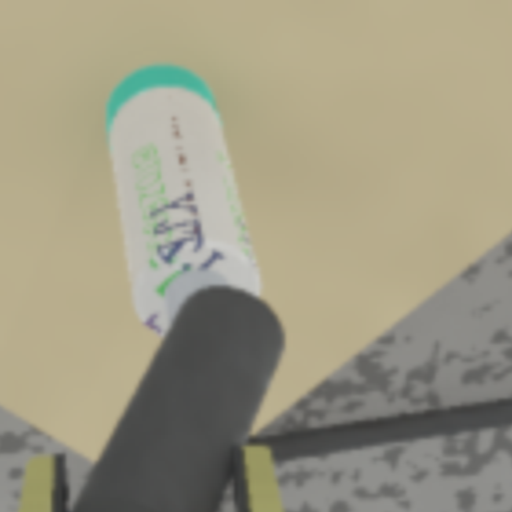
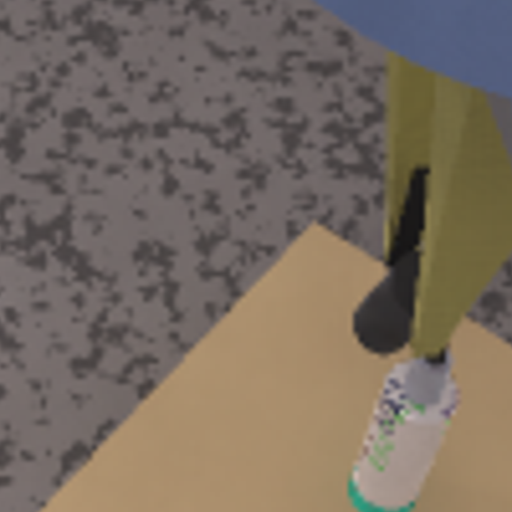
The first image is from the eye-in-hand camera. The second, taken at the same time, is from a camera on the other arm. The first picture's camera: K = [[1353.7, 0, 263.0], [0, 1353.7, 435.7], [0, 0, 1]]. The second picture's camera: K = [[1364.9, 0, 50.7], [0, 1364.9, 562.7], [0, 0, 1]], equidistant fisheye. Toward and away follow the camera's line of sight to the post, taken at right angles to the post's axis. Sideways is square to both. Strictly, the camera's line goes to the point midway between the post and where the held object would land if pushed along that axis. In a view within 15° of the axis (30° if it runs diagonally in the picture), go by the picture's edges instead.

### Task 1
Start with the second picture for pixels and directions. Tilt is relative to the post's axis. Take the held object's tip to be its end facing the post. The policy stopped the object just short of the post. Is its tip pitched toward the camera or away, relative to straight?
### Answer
Its tip is pitched away from the camera.

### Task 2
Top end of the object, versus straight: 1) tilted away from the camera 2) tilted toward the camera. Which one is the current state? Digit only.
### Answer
2

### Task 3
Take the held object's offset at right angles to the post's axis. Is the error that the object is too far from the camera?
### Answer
No

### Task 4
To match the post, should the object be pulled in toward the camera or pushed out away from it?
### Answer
Pushed out
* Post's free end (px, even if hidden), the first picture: [218, 398]
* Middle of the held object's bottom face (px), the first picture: [231, 331]
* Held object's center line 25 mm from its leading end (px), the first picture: [151, 497]
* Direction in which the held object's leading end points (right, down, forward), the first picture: [0.25, -0.62, 0.74]
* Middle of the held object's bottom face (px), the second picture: [382, 324]
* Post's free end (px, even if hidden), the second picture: [443, 336]
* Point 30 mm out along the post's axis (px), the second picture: [481, 232]
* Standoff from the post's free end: 4.1 mm
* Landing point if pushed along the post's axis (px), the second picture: [378, 337]
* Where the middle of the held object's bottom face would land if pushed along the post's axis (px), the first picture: [225, 305]

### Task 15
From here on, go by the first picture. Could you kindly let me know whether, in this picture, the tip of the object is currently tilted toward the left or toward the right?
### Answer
The tip is tilted toward the right.

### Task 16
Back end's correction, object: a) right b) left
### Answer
a
